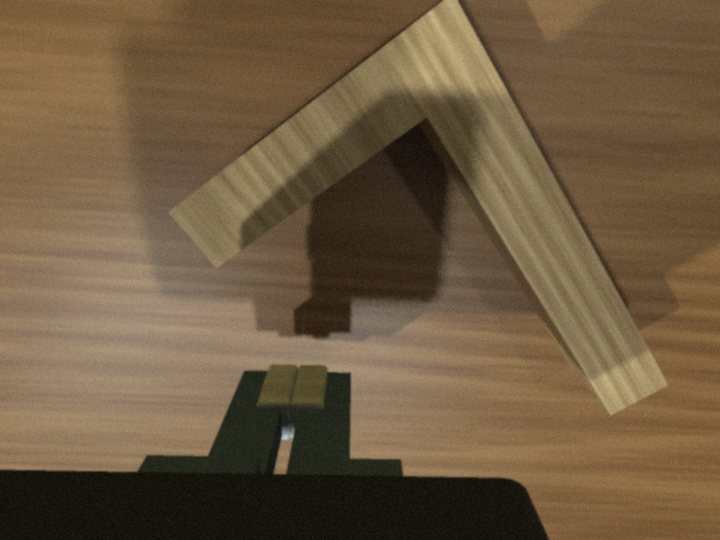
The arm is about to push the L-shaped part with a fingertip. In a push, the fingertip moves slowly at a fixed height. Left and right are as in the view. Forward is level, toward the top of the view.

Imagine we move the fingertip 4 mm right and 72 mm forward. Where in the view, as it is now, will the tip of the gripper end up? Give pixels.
[300, 139]

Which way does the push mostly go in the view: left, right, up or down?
up

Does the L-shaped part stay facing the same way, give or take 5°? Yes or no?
No

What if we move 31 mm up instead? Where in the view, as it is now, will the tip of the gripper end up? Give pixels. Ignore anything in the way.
[283, 452]

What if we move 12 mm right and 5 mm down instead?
[338, 372]

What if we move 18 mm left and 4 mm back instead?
[242, 392]
